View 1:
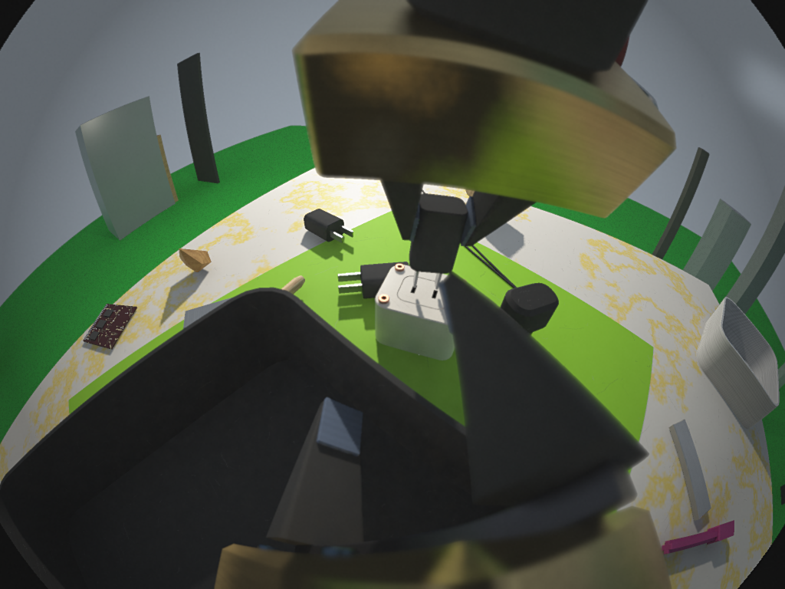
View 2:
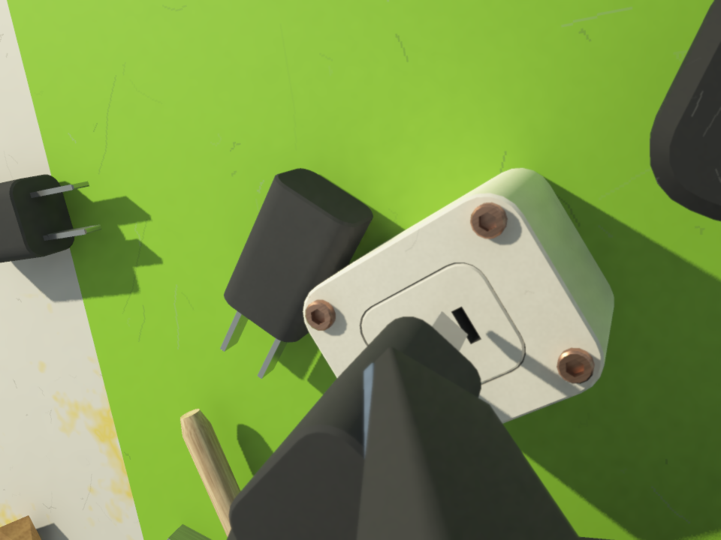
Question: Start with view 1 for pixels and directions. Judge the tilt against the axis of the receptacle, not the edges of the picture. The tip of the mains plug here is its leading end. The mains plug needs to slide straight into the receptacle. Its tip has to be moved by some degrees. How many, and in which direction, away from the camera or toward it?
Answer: 3 degrees, toward the camera.
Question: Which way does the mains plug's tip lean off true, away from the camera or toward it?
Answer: Away
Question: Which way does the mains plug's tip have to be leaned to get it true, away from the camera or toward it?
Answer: Toward
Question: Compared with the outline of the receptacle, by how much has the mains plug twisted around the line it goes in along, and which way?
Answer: Anticlockwise, 17°.
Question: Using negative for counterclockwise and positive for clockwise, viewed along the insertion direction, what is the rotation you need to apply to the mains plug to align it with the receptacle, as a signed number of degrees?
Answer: +17°
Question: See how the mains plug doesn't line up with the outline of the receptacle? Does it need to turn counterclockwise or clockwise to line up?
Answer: clockwise
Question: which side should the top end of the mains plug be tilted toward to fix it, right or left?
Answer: left
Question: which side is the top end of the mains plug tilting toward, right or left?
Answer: right
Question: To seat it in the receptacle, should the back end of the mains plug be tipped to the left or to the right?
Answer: left
